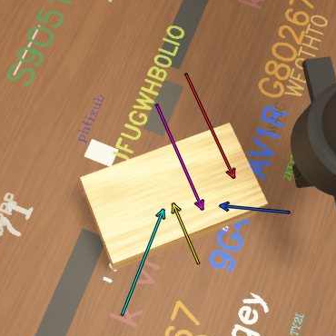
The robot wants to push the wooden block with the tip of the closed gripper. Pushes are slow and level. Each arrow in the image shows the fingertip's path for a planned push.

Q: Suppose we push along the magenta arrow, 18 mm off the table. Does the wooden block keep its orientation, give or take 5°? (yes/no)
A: no
